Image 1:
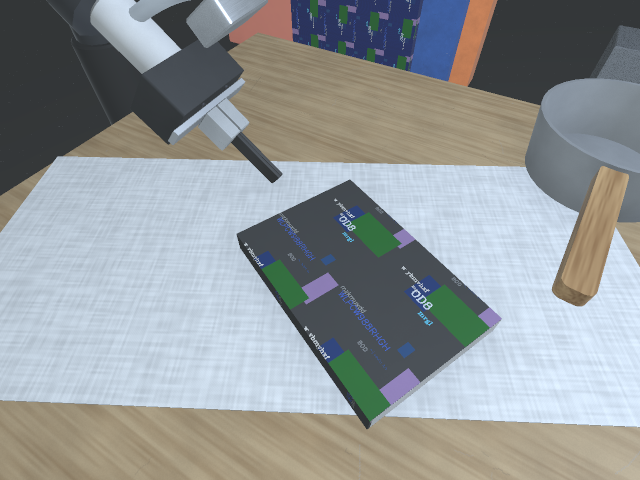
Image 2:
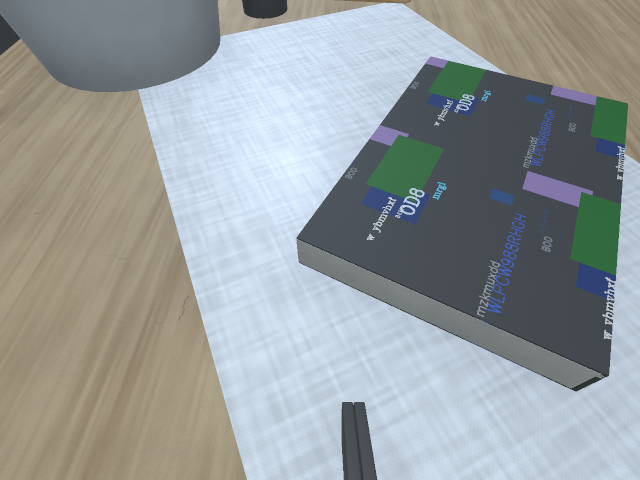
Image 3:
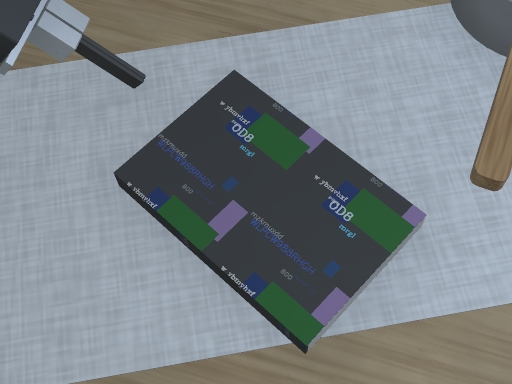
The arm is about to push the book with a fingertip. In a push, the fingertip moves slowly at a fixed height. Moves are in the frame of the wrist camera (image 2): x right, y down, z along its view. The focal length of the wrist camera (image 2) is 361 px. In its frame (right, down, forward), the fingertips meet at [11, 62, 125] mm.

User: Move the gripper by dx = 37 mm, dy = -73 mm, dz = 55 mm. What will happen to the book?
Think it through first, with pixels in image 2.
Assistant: The push goes from [352, 419] to [416, 217].
In image 2, it goes mostly up.
The center of mass is at [481, 174].
The push's line passes left of the center of mass.
Pushing up, left of the center of mass, turns it clockwise.
Answer: It slides, and turns clockwise by about 10° (seen from above).

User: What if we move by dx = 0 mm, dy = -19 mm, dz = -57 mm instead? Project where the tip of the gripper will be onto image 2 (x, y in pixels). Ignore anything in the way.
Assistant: [379, 466]
